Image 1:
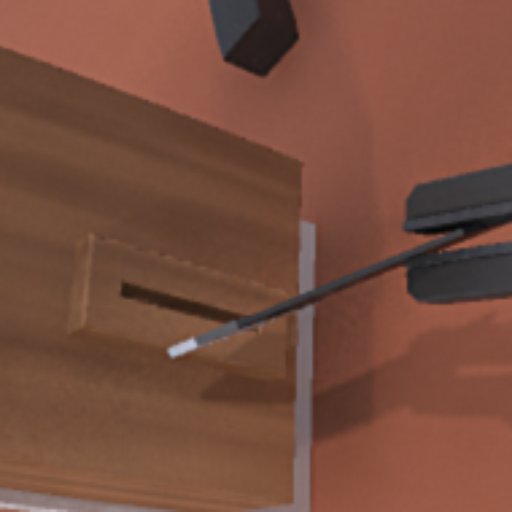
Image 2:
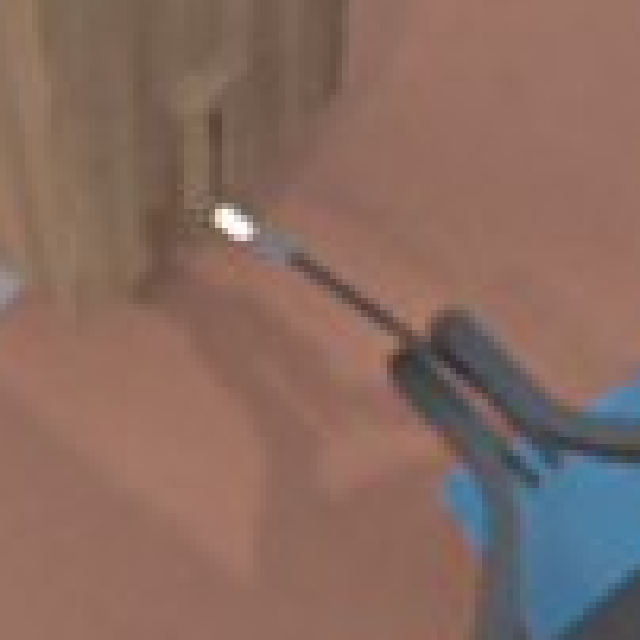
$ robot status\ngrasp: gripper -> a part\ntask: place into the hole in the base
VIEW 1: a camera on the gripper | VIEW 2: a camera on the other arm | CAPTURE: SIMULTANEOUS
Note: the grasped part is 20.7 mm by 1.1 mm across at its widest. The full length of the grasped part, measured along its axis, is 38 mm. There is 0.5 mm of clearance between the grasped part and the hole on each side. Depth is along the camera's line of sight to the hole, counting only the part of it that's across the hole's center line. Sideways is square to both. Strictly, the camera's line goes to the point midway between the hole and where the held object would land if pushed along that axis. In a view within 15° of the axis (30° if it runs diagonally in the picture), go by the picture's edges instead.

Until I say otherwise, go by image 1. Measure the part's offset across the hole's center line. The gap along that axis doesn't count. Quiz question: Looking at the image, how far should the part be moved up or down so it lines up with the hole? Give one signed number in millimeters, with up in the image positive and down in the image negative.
+4.5 mm
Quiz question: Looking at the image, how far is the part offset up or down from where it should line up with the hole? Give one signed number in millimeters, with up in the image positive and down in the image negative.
-4.5 mm
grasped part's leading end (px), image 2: (227, 213)
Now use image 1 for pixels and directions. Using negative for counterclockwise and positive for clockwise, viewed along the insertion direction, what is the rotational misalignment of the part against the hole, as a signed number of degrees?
-28°
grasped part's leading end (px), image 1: (217, 336)
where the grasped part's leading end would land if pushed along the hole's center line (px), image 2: (188, 183)
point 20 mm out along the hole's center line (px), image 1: (290, 265)
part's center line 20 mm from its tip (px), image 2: (356, 301)
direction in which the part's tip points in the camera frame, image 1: [-0.83, 0.28, 0.48]
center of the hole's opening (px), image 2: (218, 158)
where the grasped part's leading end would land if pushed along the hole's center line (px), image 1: (187, 348)
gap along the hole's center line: 6.9 mm
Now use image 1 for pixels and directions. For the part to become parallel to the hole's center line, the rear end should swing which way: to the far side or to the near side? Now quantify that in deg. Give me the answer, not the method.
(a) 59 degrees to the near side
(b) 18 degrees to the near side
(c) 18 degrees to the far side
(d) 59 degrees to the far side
b
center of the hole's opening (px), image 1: (194, 307)
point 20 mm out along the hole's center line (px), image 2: (334, 246)
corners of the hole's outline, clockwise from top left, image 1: (123, 281), (259, 318), (259, 332), (122, 296)
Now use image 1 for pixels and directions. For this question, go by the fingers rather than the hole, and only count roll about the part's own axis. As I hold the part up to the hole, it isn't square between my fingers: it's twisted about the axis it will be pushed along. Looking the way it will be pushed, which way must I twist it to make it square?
Clockwise
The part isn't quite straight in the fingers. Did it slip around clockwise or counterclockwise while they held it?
It slipped around counterclockwise, 15 degrees.
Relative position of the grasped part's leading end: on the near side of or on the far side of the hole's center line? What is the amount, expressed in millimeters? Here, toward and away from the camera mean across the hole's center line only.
3.6 mm to the near side
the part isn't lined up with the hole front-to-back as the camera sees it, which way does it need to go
back, away from the camera
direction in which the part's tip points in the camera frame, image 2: [-0.82, -0.56, 0.06]
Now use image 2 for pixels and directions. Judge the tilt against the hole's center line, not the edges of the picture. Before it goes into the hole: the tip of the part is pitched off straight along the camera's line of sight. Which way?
Toward the lens
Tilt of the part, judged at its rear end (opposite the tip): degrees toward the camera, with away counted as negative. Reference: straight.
-18°
